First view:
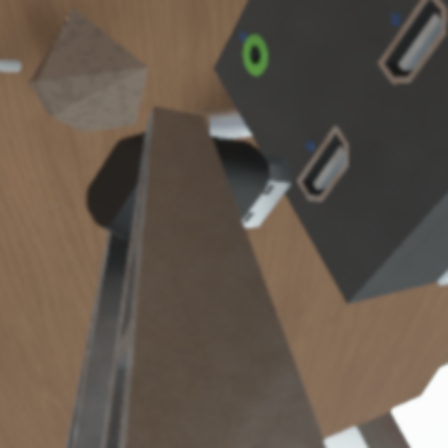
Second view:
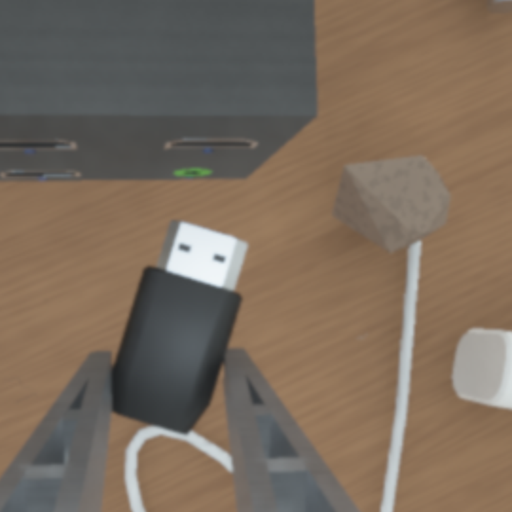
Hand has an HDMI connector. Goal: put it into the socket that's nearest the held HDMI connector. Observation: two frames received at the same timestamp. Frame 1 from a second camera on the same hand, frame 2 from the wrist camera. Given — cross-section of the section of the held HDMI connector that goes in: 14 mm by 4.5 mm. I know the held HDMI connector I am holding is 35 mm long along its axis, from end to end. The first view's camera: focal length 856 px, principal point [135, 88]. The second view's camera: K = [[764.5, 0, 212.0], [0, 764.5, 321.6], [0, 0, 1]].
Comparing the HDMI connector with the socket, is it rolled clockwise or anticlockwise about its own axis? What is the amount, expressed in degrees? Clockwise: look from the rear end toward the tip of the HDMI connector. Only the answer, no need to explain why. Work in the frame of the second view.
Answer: anticlockwise, 10°

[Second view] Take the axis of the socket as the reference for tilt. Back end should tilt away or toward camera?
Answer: away

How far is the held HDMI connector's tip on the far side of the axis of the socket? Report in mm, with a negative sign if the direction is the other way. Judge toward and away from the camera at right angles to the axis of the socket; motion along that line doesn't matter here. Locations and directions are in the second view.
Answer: -5

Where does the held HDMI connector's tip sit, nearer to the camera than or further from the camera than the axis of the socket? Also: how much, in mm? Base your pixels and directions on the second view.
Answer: nearer, 5 mm

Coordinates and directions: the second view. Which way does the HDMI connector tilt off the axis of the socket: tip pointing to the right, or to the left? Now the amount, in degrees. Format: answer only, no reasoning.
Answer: right, 19°
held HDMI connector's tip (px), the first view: [267, 195]
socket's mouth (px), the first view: [325, 168]
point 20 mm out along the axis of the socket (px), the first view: [233, 182]
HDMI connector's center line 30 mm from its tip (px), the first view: [137, 184]
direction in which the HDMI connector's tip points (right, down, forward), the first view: [0.74, 0.14, 0.66]
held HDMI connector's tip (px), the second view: [209, 231]
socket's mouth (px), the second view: [212, 143]
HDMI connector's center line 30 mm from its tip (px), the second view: [158, 397]
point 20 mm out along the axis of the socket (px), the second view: [215, 255]
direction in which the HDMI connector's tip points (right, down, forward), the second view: [0.29, -0.96, 0.04]
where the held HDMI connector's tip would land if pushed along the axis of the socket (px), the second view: [206, 138]
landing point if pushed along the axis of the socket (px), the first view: [342, 183]

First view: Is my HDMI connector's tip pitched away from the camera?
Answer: Yes.
